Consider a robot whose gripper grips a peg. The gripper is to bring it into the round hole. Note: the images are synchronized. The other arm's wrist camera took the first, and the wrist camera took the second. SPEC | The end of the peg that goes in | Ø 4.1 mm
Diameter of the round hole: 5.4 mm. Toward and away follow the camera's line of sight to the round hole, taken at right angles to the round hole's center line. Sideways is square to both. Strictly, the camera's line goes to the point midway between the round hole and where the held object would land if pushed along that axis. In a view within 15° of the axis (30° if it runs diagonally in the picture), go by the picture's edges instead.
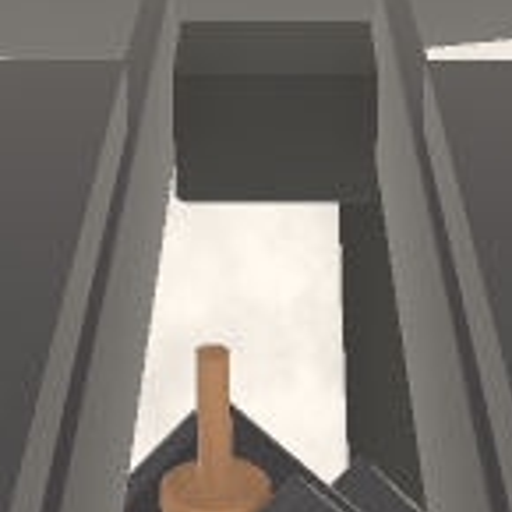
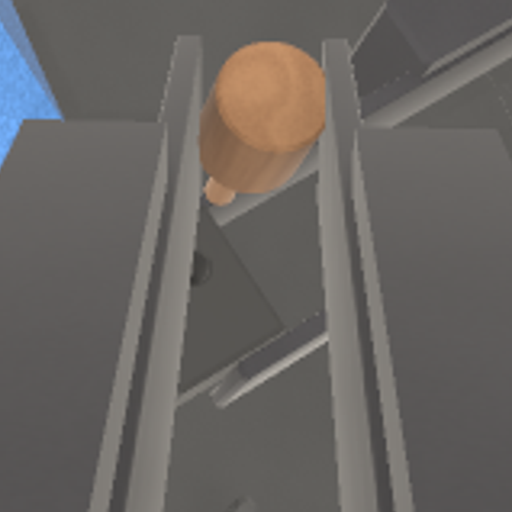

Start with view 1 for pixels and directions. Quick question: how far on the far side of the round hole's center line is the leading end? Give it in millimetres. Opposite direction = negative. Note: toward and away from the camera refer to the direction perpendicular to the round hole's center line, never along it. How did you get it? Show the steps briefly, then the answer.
View 1: leading end at [212, 351], round hole at [242, 181]
View 2: leading end at [219, 190], round hole at [192, 266]
Let g be the gap along the axis, d the offset away from view 1's camera, and s the offset to the right in view 1
s ≈ -3.9 mm
In view 1 it looks 20.7 mm out along the axis: 0.92 g - 0.39 d = 20.7
In view 2 it looks 10.7 mm out along the axis: 0.33 g - 0.84 d - 0.44 s = 10.7
Solving: g = 21.6 mm, d = -2.2 mm
=> -2.2
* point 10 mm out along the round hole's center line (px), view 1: [243, 258]
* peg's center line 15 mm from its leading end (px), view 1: [214, 455]
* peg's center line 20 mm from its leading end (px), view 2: [249, 140]
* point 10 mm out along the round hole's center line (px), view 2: [204, 247]
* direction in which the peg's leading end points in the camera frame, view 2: [-0.21, 0.35, 0.91]
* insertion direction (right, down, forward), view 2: [-0.22, 0.36, 0.91]
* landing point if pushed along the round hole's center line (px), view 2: [191, 237]
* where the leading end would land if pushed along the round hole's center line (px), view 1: [209, 189]
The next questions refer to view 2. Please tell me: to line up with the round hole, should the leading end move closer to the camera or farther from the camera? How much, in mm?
3.8 mm closer
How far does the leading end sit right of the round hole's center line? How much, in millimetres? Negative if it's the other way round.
-2.3
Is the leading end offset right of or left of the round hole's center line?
left
